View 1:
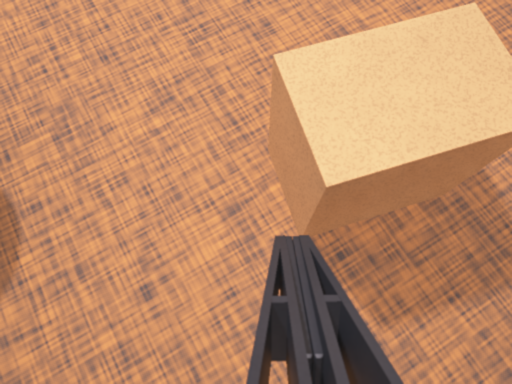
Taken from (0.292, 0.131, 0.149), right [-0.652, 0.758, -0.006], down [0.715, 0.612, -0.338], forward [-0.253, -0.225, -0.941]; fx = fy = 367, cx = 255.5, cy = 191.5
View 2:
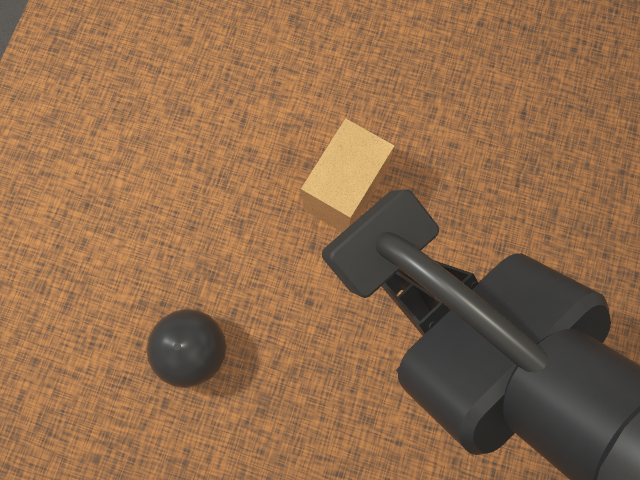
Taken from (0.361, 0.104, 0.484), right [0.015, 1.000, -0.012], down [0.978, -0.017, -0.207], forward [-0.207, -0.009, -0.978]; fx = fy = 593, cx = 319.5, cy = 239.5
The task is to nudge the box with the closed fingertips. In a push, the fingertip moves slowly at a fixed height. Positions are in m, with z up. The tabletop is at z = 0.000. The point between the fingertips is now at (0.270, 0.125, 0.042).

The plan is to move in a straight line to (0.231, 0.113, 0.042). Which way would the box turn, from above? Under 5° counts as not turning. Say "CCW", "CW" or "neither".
CW

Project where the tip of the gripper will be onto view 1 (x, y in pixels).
(339, 136)

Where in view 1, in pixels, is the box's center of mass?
(374, 138)

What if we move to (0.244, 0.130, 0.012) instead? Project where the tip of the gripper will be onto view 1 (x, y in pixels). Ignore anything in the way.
(337, 223)

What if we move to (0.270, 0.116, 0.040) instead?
(265, 233)

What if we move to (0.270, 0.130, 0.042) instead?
(304, 263)

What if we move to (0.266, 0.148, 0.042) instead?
(365, 294)
